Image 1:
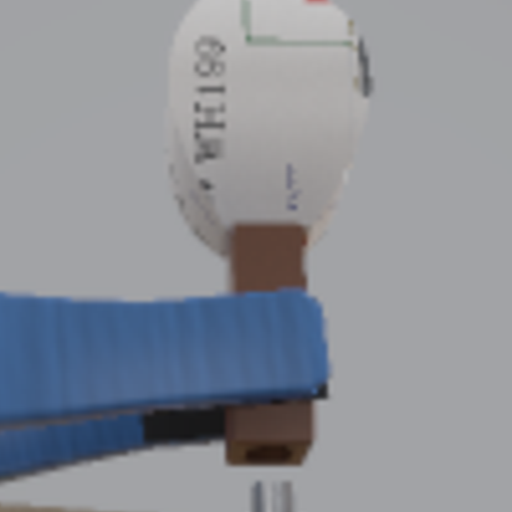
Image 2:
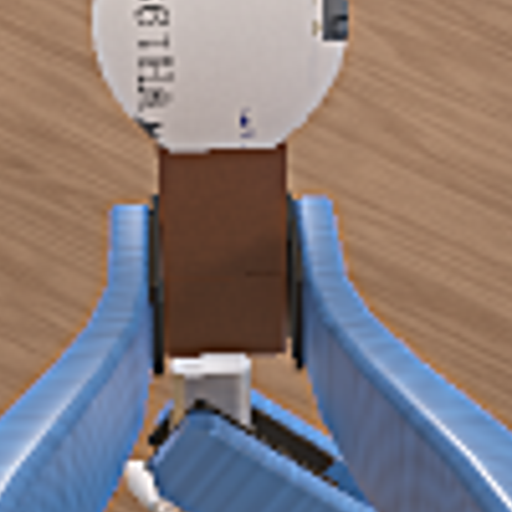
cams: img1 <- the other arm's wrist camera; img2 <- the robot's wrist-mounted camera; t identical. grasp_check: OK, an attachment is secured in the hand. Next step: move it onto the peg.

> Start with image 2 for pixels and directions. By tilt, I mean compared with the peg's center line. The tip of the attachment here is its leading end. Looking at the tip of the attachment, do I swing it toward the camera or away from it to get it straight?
Away
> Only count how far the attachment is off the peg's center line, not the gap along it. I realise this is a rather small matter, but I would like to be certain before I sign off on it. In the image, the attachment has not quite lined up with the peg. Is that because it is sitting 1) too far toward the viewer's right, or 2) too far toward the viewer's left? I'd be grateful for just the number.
1
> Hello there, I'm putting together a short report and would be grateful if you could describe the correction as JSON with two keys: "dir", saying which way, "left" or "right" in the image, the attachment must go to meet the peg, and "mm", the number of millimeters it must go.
{"dir": "left", "mm": 2}
